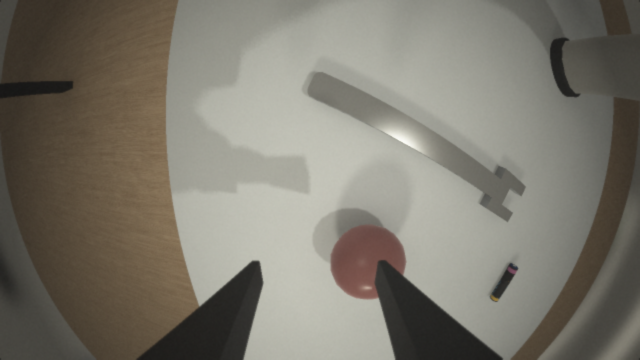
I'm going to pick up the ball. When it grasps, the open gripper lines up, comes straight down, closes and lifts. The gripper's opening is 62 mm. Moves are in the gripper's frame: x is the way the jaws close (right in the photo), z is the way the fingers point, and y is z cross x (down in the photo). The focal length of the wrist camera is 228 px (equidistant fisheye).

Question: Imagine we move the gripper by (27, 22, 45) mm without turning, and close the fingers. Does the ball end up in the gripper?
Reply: No.

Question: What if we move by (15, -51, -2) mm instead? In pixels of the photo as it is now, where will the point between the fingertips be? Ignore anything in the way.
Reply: (353, 181)

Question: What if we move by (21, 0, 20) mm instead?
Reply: (352, 252)

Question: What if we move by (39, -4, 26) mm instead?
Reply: (379, 240)

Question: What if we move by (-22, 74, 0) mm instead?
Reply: (288, 346)

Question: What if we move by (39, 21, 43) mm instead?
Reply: (371, 257)

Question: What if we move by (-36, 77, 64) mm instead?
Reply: (281, 292)

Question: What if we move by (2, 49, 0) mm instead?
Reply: (321, 328)

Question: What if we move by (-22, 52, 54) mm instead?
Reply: (292, 279)
